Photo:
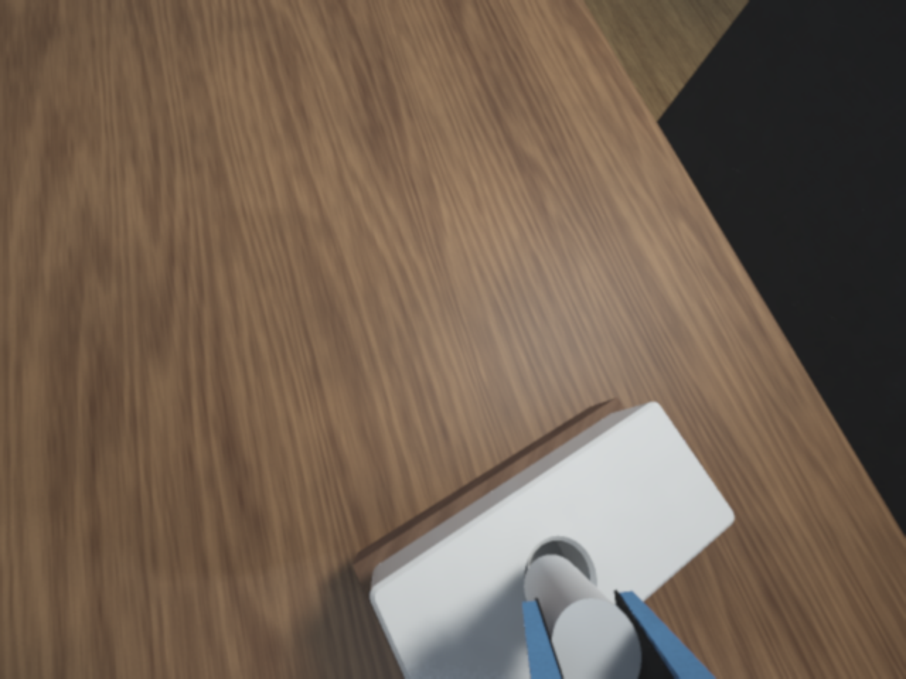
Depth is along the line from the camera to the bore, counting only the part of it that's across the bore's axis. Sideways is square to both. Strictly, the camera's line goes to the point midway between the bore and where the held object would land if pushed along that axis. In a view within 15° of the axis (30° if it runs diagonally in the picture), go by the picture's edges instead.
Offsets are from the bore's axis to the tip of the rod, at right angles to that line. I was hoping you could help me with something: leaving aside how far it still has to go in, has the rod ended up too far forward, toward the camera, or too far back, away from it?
forward
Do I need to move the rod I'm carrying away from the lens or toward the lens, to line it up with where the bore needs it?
I need to move it away from the lens.
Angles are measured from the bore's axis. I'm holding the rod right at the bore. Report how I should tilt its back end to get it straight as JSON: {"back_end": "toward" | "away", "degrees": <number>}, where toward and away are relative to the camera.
{"back_end": "away", "degrees": 9.1}
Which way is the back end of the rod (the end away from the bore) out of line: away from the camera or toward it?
Toward it
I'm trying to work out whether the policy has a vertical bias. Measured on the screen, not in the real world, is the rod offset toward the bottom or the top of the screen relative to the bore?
Bottom
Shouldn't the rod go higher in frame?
Yes
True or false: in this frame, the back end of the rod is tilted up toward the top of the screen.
False
